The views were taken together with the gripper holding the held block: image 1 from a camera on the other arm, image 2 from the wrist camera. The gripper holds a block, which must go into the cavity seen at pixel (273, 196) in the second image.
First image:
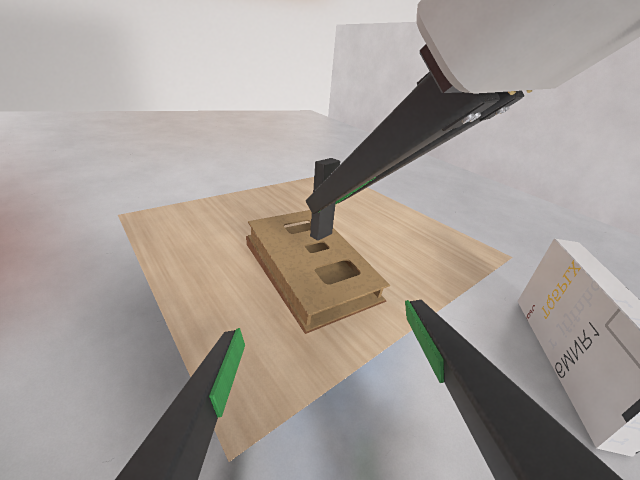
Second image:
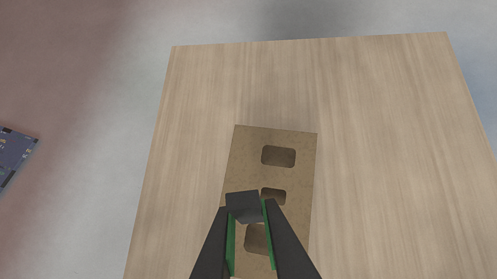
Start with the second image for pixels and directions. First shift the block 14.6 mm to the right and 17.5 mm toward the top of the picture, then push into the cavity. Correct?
Not yet. Tilt the block's back end 5° toward the bottom of the picture, pivoting on its tip. Turn it 16° clockwise, as seen from its back end. Then make that move, and slide it straight in.
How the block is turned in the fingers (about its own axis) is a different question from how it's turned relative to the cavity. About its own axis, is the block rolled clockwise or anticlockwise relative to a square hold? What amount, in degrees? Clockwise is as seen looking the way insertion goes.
2° clockwise
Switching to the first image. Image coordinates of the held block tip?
[321, 235]
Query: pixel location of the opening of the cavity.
[317, 246]
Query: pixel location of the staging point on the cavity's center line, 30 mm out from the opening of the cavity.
[321, 218]
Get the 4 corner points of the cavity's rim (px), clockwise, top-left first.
[303, 245], [323, 240], [330, 248], [310, 253]
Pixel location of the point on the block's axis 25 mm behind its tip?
[323, 205]
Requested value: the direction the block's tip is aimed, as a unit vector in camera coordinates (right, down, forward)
[-0.08, 0.85, 0.52]
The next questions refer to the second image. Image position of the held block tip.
[252, 216]
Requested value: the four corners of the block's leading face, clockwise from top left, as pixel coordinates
[239, 211], [263, 208], [264, 222], [240, 224]
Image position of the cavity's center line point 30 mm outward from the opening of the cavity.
[272, 190]
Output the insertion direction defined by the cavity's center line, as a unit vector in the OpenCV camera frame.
[0.13, 0.34, 0.93]
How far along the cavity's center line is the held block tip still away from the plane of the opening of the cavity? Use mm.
29.1 mm
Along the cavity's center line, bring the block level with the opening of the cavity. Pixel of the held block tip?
[255, 218]
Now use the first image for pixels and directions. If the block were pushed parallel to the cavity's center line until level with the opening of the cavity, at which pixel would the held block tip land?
[316, 263]
